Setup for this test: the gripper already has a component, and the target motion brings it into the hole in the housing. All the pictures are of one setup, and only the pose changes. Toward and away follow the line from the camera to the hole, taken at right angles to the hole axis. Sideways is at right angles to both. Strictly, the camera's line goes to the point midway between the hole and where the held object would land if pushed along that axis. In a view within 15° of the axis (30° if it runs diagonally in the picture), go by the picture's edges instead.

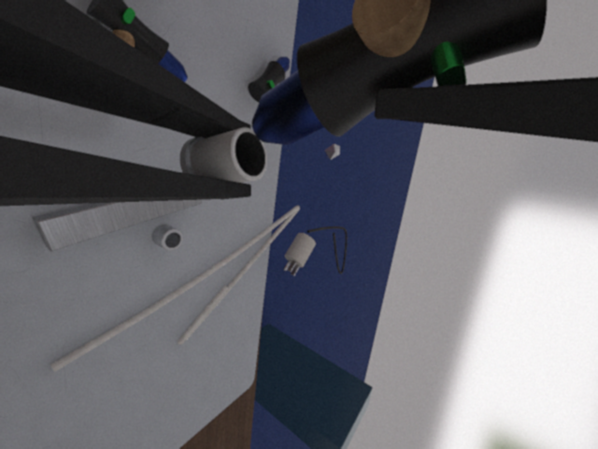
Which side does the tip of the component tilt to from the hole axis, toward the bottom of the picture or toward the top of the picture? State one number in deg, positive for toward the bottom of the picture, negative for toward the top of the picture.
12

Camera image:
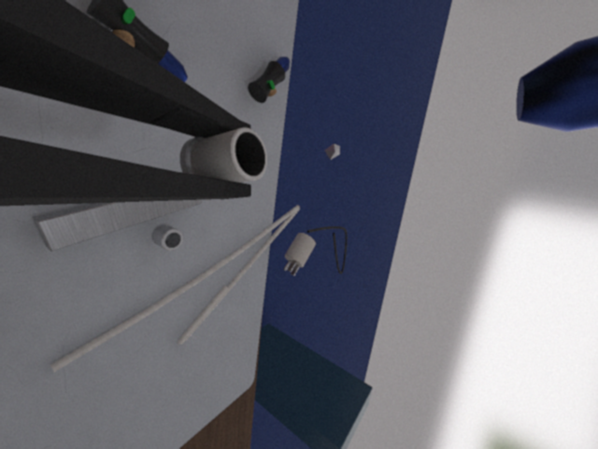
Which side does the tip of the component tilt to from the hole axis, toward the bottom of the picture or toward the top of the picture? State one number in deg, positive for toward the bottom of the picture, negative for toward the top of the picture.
0
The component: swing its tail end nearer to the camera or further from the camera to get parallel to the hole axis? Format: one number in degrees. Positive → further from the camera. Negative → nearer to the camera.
0

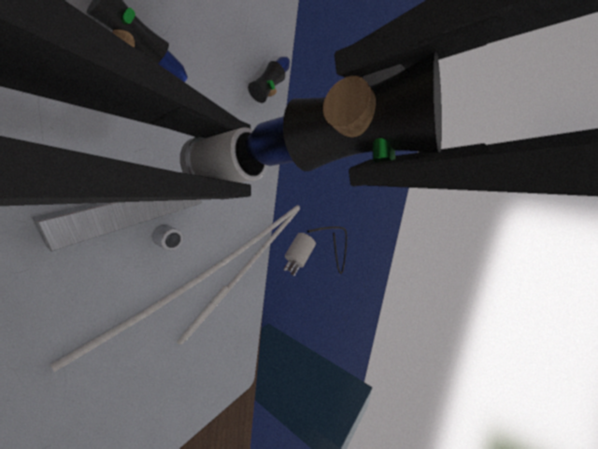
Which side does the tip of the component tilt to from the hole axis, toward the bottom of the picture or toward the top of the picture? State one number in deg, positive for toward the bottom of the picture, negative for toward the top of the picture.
0
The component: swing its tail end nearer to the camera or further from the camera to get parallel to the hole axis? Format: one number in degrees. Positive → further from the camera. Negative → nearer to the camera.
0

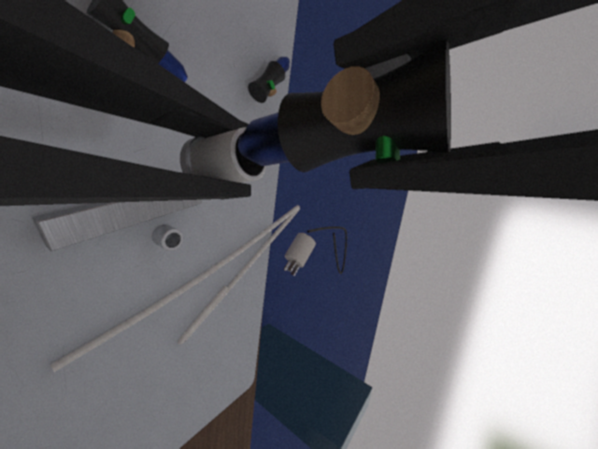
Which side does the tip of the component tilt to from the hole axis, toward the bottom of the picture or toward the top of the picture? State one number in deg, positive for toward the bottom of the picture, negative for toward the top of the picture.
0
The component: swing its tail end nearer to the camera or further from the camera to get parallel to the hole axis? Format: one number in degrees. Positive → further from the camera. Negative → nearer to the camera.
0

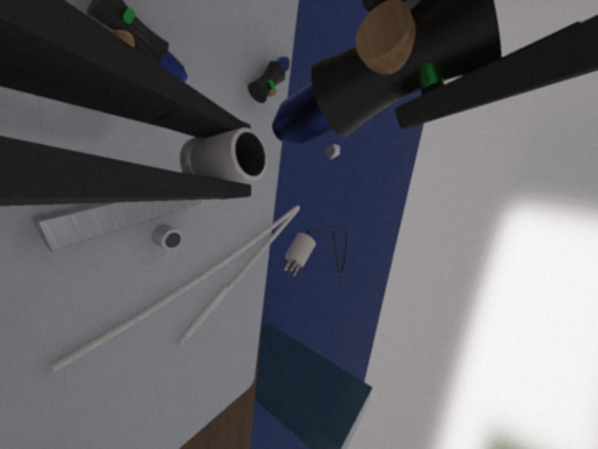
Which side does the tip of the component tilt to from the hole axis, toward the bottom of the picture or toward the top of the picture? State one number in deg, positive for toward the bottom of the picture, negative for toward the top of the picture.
12
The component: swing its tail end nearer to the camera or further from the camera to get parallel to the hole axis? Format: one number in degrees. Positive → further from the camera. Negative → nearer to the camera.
0
